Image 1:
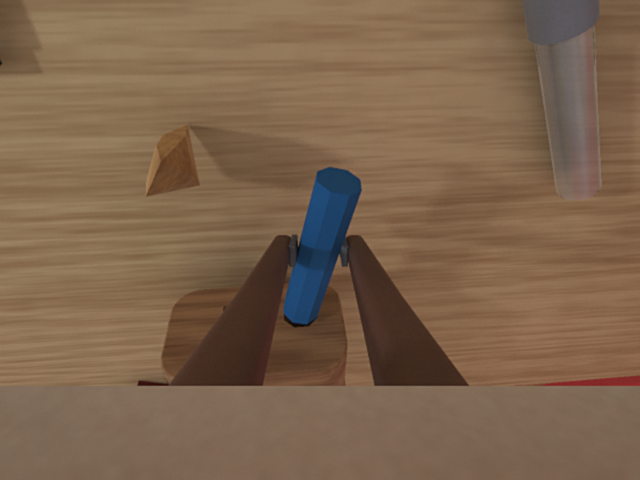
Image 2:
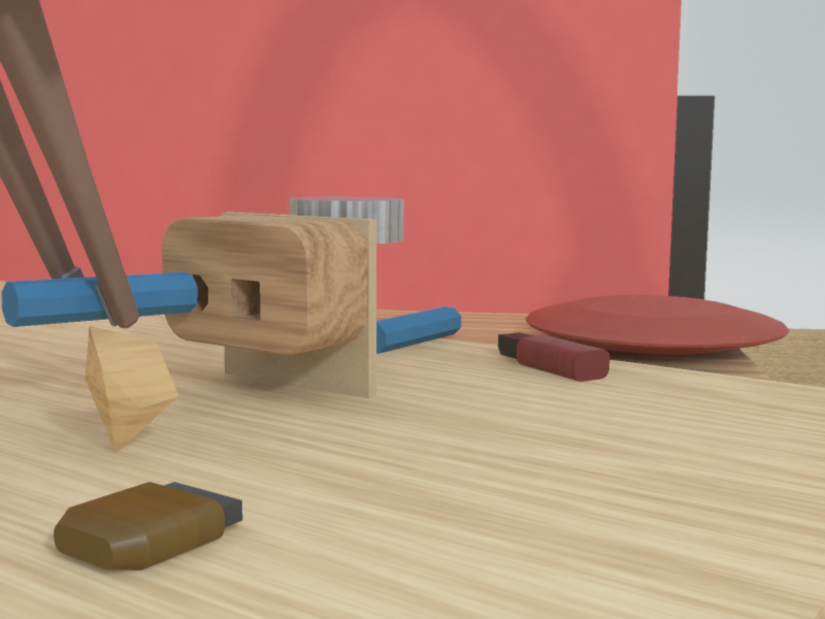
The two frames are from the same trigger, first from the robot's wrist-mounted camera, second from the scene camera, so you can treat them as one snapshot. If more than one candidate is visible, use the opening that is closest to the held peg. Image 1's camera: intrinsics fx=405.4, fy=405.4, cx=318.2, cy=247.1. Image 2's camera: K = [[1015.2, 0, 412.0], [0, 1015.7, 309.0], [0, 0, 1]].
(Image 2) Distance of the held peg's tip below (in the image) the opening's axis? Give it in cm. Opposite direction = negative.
-0.10
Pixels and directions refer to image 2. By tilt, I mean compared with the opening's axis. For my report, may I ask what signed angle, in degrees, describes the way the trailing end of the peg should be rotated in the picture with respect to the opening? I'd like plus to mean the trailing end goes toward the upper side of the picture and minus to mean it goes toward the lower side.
-3°
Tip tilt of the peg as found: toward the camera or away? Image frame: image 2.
As found, the tip is tilted 12° toward the camera.
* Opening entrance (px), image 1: [300, 313]
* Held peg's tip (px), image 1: [300, 309]
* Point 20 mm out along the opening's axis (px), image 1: [298, 280]
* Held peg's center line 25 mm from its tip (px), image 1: [312, 268]
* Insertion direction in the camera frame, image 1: [0.00, 0.73, 0.68]
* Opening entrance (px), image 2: [194, 293]
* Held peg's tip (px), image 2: [187, 292]
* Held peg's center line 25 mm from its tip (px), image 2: [123, 296]
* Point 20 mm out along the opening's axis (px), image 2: [152, 299]
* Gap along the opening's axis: 0.35 cm
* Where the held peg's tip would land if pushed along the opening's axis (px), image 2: [194, 291]
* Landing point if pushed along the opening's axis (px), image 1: [300, 314]
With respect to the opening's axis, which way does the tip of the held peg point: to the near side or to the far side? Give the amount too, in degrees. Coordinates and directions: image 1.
Far side, 1 deg
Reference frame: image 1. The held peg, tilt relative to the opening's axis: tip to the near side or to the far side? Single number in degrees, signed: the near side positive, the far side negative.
-1
